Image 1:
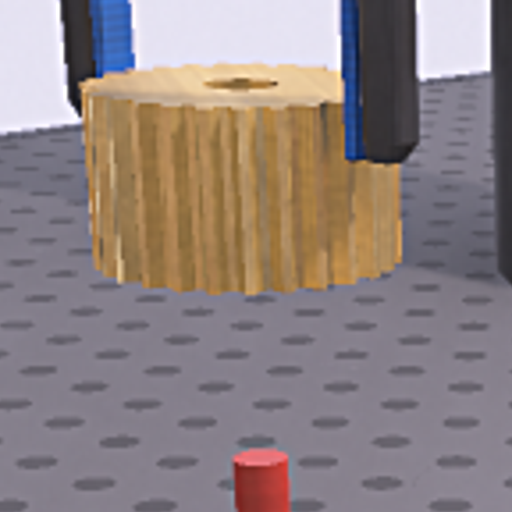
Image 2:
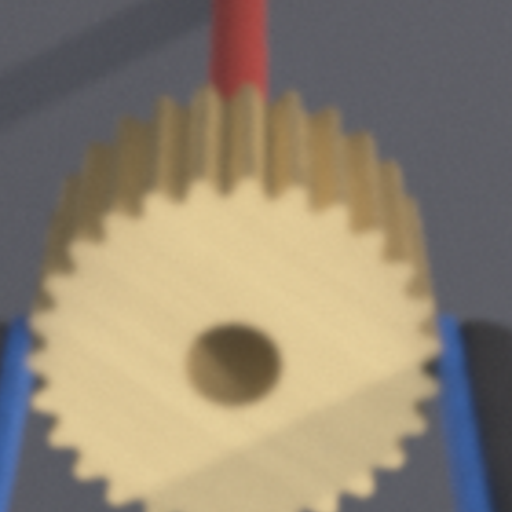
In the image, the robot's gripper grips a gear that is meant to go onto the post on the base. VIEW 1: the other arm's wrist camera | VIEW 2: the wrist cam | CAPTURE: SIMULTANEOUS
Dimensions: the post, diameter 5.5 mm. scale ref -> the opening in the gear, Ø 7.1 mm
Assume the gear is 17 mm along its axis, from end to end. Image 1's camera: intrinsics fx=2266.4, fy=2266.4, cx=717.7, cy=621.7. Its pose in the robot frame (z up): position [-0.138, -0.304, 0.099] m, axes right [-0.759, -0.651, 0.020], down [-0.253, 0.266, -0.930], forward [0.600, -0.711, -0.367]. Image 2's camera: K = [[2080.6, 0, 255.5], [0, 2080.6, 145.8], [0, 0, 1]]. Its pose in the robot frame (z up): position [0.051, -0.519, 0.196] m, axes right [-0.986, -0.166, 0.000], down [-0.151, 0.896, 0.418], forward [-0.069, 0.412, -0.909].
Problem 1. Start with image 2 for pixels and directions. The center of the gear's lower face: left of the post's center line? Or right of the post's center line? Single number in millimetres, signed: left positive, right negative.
-0.1

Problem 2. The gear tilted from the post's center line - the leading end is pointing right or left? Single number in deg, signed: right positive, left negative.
-0.2
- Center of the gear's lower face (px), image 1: [249, 259]
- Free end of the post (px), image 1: [260, 457]
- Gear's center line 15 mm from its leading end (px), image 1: [241, 105]
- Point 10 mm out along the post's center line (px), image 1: [254, 362]
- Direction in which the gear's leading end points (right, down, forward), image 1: [-0.02, 0.93, 0.37]
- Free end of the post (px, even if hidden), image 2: [235, 148]
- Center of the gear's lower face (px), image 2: [234, 256]
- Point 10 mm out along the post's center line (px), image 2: [234, 198]
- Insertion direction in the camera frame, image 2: [0.00, -0.42, 0.91]
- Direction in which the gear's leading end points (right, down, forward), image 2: [0.00, -0.42, 0.91]
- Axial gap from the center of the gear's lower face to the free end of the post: 20.4 mm
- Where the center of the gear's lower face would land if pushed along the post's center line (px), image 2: [237, 148]
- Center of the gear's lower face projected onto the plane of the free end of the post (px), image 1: [261, 457]
